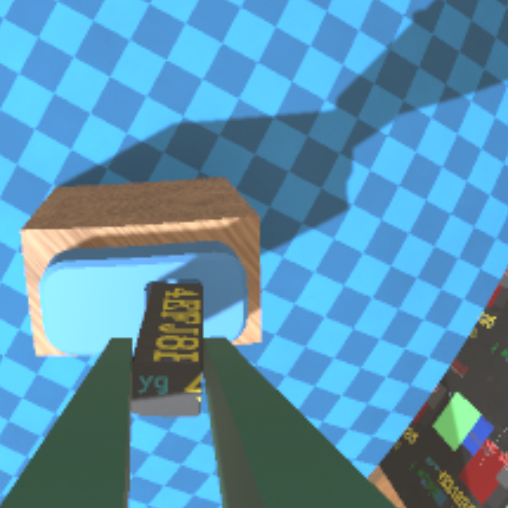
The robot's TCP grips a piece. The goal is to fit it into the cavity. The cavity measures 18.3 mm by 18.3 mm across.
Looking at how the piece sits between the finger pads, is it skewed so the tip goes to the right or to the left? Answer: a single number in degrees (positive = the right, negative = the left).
6

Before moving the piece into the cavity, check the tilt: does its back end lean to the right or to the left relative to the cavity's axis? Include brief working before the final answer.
Tip at (176,306)
50 mm back along its center line: (166,389)
If it were straight, that would be at (189,387)
The difference has a component of 23.5 px to the left
At about 4.32 px/mm, that's 23.5 / 4.32 = 5.4 mm
Its back end leans asin(5.4 / 50) = 6° that way, so its tip points to the right
Answer: left
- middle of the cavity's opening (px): (174,305)
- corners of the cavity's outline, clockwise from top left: (144,281), (201,277), (203,327), (147,332)
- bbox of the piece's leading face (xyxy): [150, 282, 203, 329]
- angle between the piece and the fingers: 6°
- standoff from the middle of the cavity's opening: 2.6 mm
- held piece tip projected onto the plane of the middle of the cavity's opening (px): (176,303)
